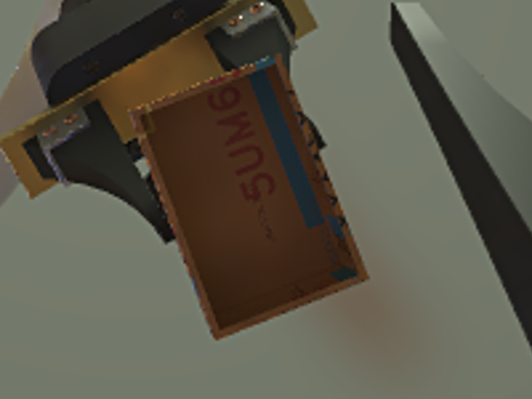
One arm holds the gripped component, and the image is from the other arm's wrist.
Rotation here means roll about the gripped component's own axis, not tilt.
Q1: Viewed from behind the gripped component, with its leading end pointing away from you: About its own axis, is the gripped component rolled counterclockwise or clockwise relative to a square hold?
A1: counterclockwise
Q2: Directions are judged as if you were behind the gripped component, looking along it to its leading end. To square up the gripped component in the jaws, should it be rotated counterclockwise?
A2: no
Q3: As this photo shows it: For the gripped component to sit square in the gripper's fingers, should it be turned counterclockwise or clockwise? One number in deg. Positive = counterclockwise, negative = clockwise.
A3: 10
